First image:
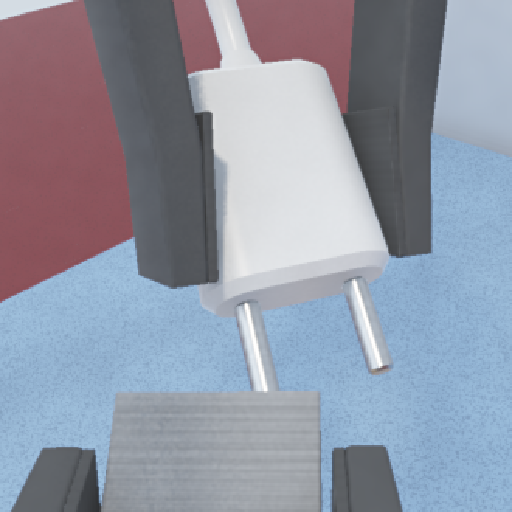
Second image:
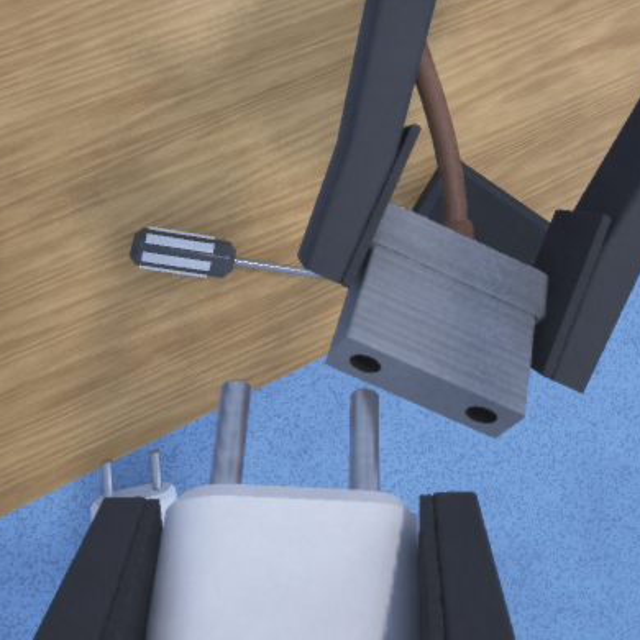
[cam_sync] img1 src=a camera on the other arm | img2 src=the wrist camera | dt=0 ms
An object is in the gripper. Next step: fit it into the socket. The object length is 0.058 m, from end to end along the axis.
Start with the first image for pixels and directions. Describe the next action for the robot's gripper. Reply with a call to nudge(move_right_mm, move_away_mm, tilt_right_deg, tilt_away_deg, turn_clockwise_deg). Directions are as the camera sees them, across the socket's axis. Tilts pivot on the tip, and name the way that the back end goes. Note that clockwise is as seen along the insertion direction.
nudge(-16.0, -8.0, 15, 0, 10)

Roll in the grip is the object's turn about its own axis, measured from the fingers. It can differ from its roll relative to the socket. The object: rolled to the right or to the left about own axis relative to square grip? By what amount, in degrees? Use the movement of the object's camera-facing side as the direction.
12° left
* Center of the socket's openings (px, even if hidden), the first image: (220, 398)
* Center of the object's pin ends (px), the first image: (326, 386)
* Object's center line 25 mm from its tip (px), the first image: (286, 237)
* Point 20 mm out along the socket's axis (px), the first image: (228, 262)
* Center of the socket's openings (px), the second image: (423, 389)
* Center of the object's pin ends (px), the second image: (301, 388)
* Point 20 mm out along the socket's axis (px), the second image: (393, 535)
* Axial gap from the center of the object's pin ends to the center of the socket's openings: 3 mm
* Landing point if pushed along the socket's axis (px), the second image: (307, 369)
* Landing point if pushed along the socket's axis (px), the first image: (327, 408)

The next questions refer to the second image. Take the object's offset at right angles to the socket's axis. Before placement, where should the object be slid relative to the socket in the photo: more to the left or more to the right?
It should be slid more to the right.

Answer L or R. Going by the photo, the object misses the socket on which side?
L
